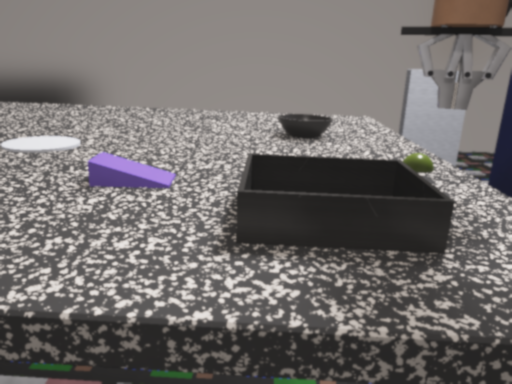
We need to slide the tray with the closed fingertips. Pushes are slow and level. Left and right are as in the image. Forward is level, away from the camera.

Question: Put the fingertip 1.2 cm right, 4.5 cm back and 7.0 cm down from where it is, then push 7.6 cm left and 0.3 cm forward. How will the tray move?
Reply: It slides along with almost no turn.
